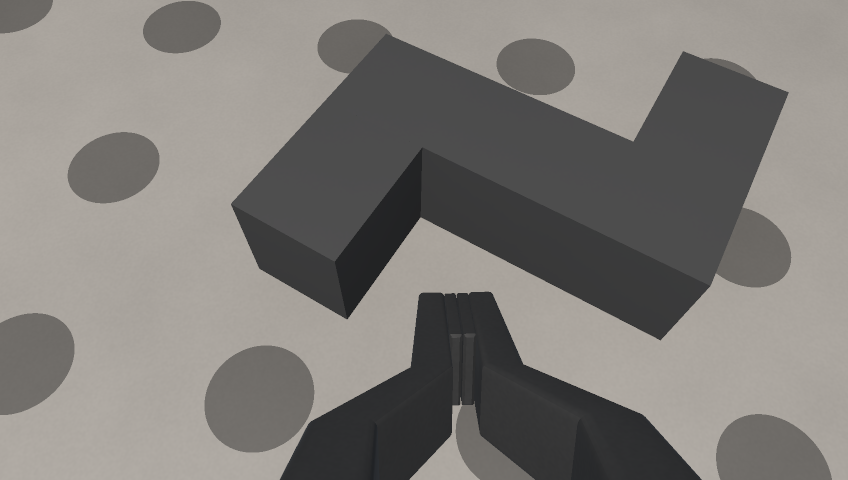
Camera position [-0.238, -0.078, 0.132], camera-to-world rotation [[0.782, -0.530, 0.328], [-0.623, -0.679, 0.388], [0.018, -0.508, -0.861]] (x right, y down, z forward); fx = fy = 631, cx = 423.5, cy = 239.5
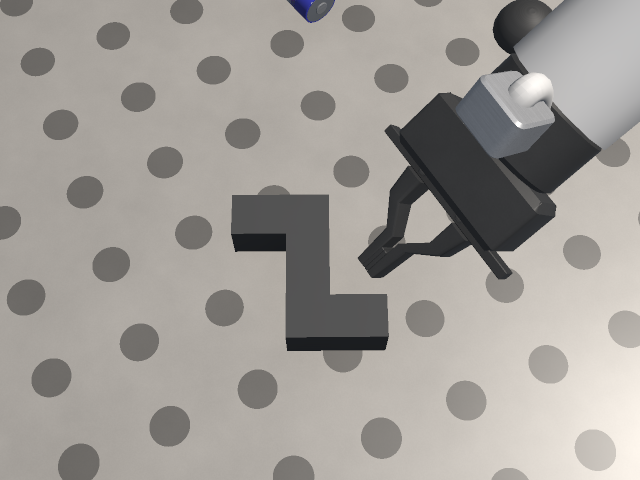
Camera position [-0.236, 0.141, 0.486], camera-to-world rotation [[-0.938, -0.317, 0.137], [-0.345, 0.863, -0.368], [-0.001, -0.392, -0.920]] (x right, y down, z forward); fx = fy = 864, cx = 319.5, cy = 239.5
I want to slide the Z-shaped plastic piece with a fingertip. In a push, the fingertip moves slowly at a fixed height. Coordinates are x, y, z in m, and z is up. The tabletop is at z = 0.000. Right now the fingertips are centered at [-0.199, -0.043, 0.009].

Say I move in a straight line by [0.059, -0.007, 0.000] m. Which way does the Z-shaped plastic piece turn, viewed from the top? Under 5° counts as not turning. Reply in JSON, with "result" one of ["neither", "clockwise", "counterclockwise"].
{"result": "counterclockwise"}
